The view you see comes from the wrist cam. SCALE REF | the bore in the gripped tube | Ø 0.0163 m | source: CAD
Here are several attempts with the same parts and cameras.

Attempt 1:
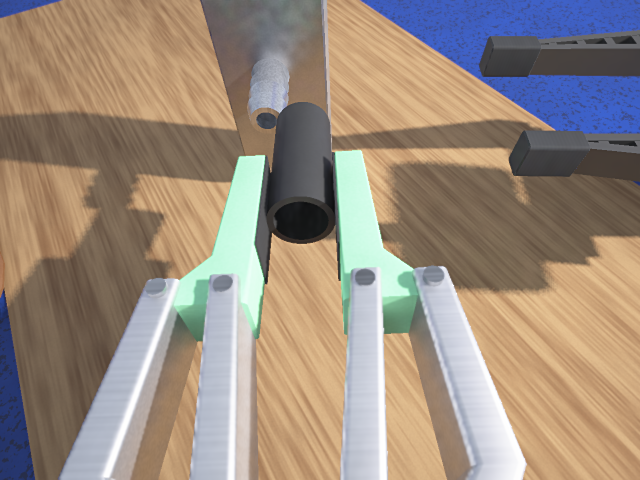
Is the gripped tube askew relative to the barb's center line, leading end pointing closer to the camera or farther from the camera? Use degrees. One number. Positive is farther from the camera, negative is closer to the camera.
7
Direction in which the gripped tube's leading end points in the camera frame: [-0.02, -0.75, 0.66]
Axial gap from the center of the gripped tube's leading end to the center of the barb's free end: 3 mm

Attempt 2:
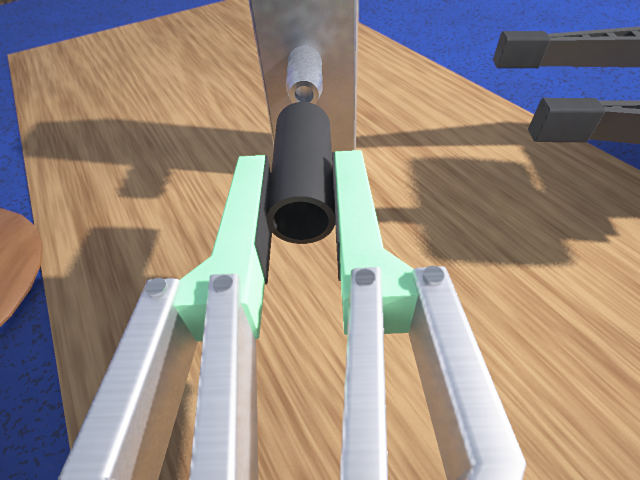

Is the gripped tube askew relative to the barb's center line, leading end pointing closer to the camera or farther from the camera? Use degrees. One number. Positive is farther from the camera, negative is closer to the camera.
0
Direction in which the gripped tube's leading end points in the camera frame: [-0.02, -0.75, 0.66]
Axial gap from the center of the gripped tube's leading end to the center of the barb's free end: 23 mm

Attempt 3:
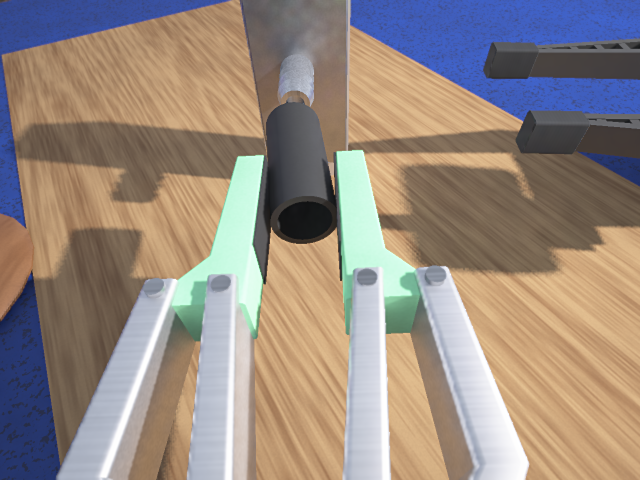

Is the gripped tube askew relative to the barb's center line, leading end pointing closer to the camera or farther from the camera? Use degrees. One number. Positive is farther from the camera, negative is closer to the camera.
1
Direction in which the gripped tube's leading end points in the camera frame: [-0.12, -0.75, 0.66]
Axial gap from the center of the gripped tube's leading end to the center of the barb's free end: 22 mm

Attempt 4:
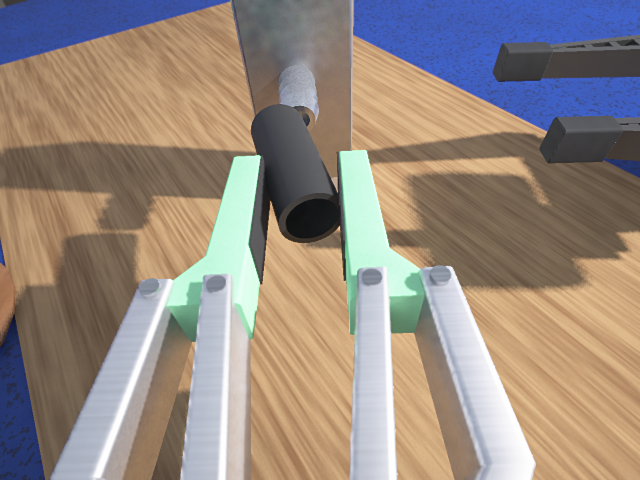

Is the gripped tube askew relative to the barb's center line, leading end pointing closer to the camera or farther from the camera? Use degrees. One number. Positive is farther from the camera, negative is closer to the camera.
1
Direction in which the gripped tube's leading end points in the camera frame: [-0.28, -0.71, 0.64]
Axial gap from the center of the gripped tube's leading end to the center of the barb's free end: 4 mm

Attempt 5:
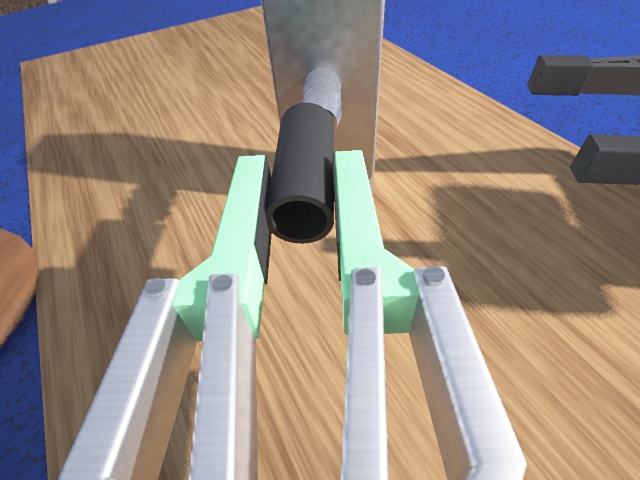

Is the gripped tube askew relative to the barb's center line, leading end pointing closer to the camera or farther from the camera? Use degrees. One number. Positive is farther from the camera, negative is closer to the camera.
0
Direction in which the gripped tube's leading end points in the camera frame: [0.02, -0.74, 0.67]
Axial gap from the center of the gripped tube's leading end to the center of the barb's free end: 1 mm
